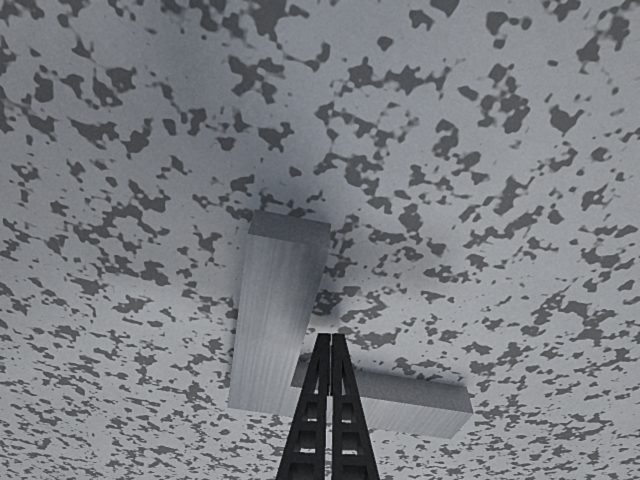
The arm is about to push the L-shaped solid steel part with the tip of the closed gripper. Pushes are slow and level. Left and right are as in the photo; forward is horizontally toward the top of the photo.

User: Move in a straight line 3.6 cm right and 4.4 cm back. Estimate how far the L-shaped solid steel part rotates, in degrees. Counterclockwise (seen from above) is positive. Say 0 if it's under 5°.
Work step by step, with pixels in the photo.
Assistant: The push goes from (331, 339) to (418, 410).
In the photo, it goes mostly right.
The center of mass is at (321, 364).
The push's line passes above the center of mass.
Pushing right, above the center of mass, turns it clockwise.
Answer: -11
